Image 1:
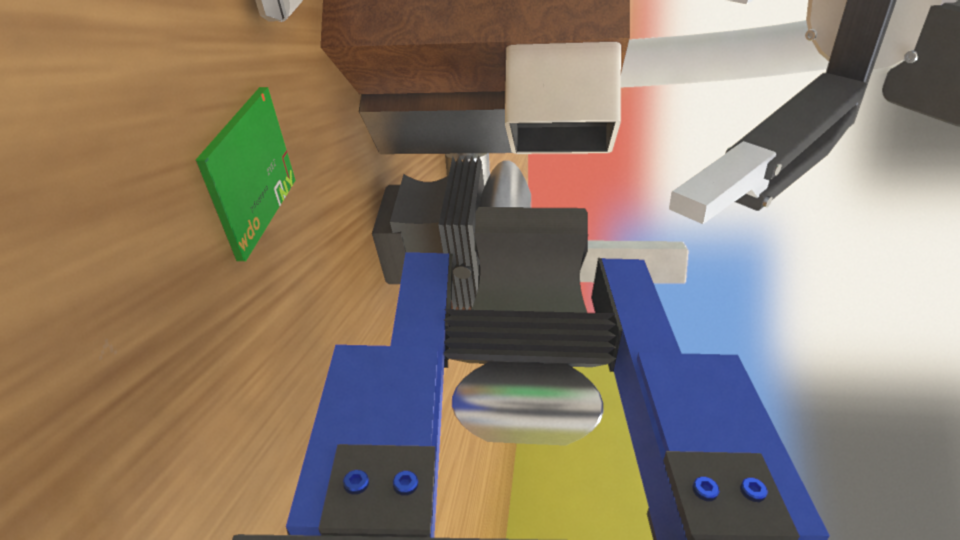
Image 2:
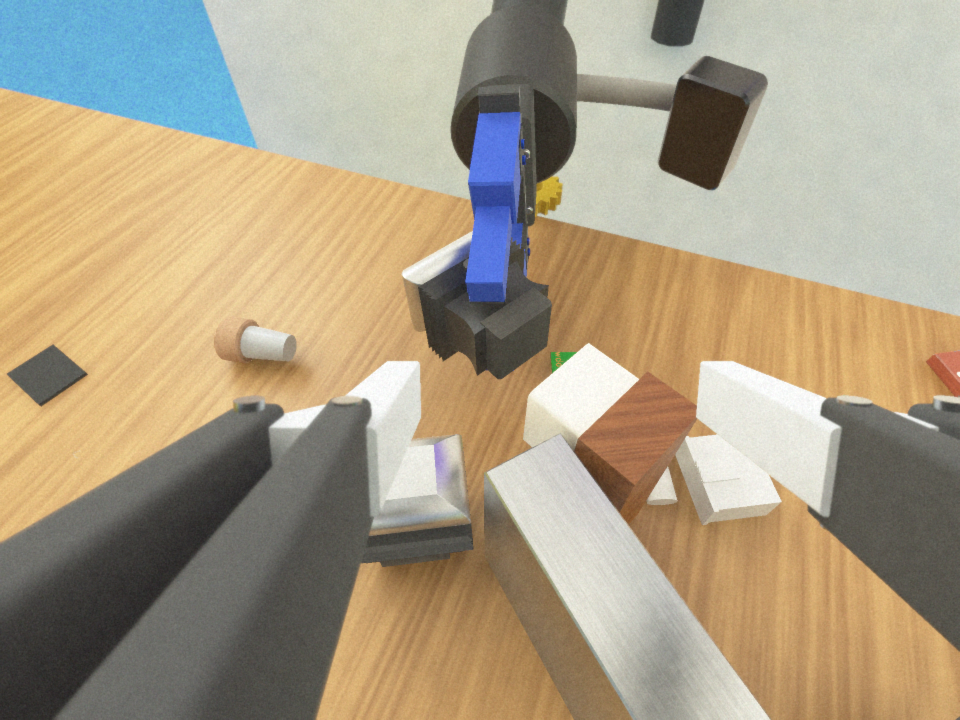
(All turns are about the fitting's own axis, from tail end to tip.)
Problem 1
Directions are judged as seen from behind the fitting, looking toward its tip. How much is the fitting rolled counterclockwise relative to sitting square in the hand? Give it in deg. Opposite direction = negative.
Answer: 7

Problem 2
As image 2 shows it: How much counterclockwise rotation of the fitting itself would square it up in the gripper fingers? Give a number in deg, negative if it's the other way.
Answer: 7

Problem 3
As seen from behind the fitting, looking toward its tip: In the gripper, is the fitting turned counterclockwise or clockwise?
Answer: counterclockwise
